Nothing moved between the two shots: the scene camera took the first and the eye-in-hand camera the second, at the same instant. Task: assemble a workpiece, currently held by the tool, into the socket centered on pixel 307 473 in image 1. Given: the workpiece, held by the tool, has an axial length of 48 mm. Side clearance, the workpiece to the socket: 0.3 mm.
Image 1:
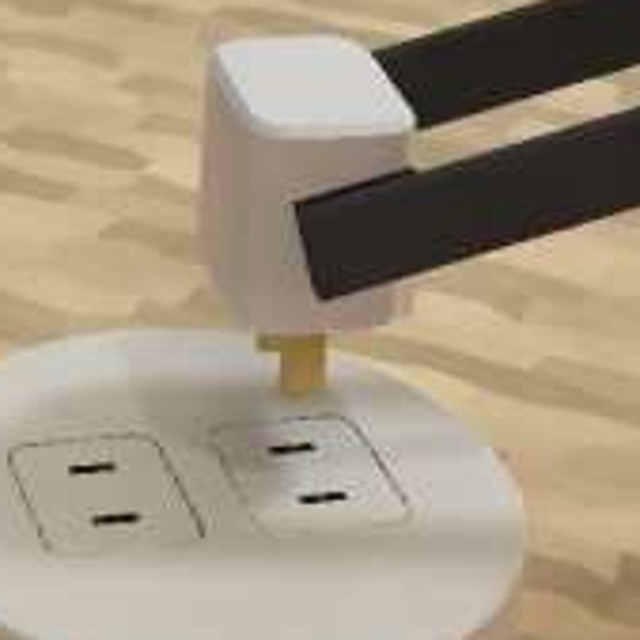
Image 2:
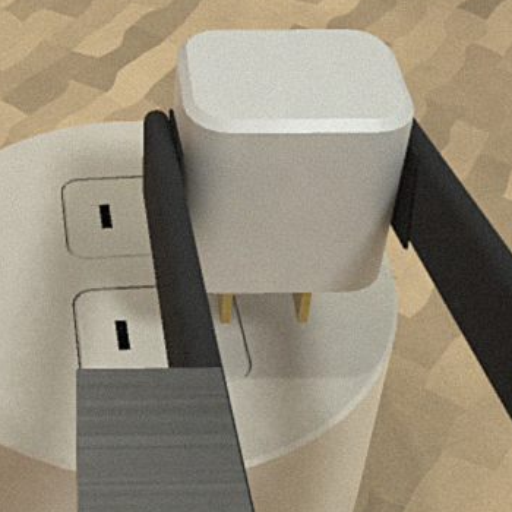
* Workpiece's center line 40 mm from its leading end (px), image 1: (305, 129)
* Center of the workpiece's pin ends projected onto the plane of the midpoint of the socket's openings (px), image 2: (257, 337)
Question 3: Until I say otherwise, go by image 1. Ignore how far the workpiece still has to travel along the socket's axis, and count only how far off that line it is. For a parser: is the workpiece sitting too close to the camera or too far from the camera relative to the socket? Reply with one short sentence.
It is too far from the camera.
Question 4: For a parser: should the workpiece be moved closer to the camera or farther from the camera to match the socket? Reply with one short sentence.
It should be moved closer to the camera.
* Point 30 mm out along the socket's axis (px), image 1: (321, 288)
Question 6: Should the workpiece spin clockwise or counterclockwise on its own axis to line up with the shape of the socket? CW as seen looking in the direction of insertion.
Counterclockwise
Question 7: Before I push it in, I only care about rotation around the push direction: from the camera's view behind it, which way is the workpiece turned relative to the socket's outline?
Clockwise
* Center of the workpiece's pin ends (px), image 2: (260, 310)
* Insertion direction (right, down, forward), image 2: [-0.01, 0.78, 0.62]
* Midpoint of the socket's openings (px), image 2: (159, 332)
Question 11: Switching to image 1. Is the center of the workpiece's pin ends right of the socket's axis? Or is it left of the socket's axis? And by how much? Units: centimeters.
Left, 0.38 cm
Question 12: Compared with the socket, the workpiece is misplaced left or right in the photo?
Left
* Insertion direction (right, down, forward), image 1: [-0.01, 0.94, 0.34]
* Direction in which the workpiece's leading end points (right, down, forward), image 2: [-0.01, 0.78, 0.62]
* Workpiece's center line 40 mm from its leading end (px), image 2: (286, 117)
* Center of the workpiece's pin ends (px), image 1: (288, 372)
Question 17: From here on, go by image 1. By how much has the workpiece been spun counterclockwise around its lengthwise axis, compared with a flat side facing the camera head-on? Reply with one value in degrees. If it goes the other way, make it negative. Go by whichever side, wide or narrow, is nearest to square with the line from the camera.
18
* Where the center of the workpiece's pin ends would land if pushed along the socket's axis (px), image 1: (285, 411)
